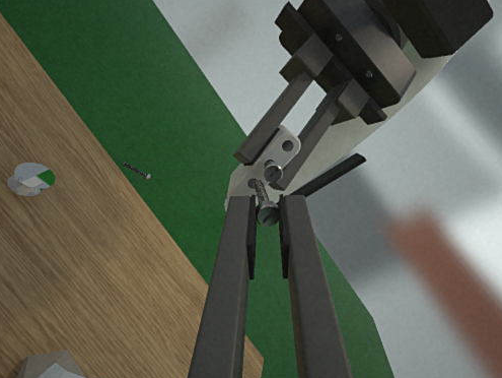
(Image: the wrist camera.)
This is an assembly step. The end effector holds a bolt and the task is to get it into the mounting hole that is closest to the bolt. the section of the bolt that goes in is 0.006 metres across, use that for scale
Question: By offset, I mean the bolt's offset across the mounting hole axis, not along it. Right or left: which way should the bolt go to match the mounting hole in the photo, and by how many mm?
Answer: Left, 3.6 mm
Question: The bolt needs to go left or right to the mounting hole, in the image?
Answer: Left
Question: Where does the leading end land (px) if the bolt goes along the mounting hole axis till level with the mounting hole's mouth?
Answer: [258, 182]
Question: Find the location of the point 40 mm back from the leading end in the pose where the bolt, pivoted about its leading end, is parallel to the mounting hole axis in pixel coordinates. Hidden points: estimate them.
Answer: [262, 215]
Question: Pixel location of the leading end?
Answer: [258, 183]
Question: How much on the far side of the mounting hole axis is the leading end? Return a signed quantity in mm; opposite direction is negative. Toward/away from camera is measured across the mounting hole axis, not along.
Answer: -0.2
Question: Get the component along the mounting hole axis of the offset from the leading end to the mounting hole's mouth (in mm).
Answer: 2.0 mm
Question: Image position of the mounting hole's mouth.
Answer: [253, 183]
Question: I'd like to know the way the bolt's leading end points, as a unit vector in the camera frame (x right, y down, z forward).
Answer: [-0.15, -0.29, 0.95]
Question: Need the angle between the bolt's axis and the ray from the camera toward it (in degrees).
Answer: 21.1 degrees
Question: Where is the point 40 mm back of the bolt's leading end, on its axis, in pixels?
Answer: [267, 212]
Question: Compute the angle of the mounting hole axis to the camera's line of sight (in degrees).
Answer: 21.7 degrees
